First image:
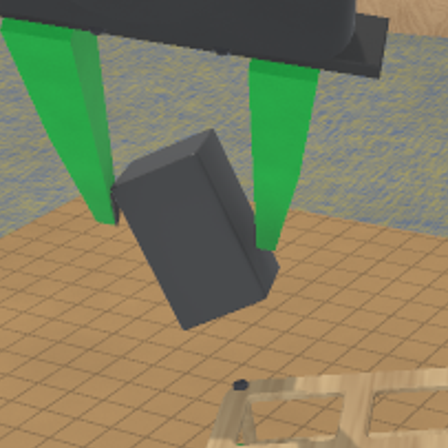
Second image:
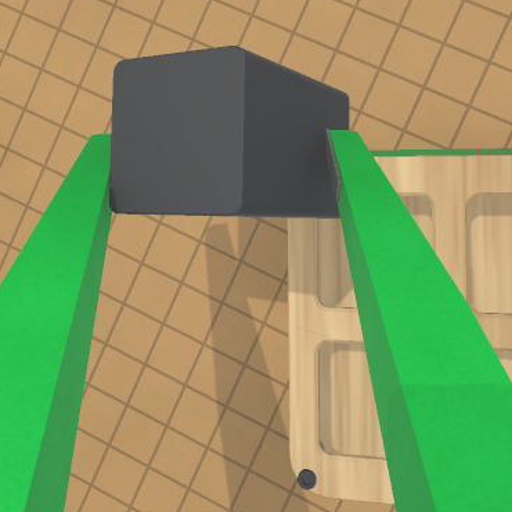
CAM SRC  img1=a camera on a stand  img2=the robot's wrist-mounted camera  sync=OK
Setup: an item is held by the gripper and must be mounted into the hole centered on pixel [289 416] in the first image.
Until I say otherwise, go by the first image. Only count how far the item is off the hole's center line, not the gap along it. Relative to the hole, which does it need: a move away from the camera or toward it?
toward
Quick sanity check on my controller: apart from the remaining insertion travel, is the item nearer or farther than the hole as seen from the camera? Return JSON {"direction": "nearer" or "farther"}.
{"direction": "farther"}
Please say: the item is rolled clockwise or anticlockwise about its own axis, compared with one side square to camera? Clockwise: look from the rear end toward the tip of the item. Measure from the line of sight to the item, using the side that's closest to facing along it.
clockwise
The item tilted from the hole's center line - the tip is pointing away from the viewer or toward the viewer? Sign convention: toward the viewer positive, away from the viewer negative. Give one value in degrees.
8.1
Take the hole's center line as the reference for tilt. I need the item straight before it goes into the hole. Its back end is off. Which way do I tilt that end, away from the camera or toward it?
Toward the camera.
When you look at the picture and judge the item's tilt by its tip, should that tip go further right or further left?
The tip should go further left.
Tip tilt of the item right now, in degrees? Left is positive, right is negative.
-16.2°
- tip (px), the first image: (232, 298)
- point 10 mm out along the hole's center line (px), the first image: (285, 390)
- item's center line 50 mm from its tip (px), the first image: (167, 168)
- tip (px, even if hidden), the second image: (292, 156)
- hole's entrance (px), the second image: (373, 253)
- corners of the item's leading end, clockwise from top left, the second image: (241, 101), (348, 92), (348, 217), (239, 215)
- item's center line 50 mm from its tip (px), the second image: (183, 134)
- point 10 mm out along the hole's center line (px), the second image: (371, 257)
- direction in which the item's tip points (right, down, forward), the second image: [0.52, 0.09, 0.85]
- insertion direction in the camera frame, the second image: [0.23, 0.03, 0.97]
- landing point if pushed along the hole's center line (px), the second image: (308, 158)
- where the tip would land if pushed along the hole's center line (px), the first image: (246, 379)
